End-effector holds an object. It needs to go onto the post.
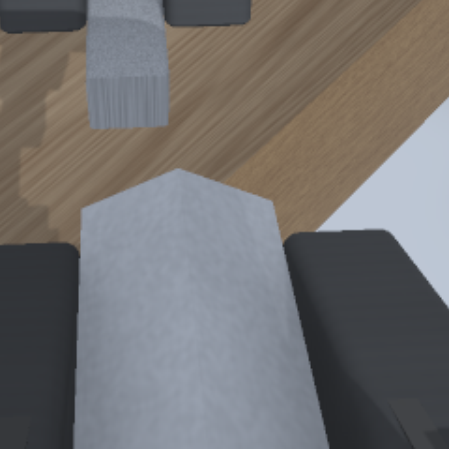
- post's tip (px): (128, 103)
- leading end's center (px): (176, 235)
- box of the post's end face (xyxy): [85, 75, 169, 129]
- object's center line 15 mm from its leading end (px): (190, 391)
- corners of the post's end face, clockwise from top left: (85, 78), (169, 75), (168, 126), (90, 129)
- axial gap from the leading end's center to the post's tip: 0.017 m
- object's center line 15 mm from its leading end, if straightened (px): (189, 400)
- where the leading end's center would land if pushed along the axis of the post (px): (165, 103)
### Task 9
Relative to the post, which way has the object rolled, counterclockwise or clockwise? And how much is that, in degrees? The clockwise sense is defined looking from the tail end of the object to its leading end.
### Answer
0.0°
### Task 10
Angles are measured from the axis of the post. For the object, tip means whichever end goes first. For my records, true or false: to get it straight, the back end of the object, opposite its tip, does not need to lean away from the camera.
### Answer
False
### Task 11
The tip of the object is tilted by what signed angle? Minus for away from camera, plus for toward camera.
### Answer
-7.2°
